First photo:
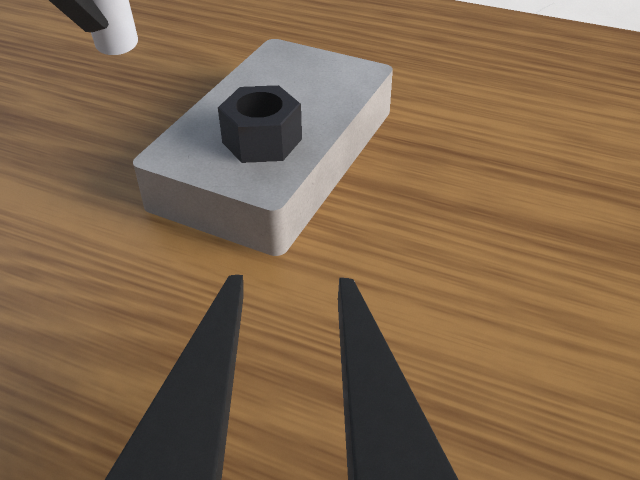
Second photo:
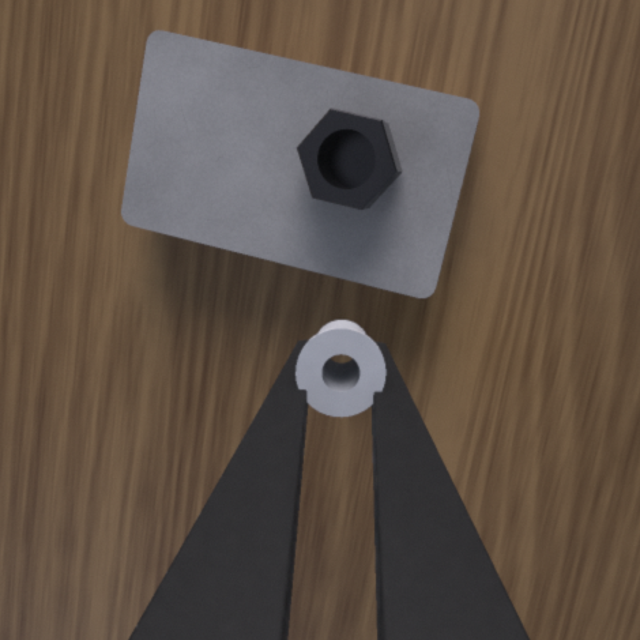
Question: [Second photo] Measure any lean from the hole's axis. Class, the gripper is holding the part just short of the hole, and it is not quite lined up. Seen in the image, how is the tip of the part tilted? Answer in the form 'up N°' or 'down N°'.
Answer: down 4°
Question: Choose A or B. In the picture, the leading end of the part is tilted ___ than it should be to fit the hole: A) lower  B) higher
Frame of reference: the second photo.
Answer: A
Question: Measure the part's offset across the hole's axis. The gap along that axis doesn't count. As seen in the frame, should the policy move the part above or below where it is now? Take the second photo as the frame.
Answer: Above
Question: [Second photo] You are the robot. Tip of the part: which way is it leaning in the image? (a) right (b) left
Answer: b
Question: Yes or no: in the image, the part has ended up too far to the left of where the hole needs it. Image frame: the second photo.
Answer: No
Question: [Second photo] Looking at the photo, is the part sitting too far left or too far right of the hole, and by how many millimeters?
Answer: Too far right, 1.7 mm
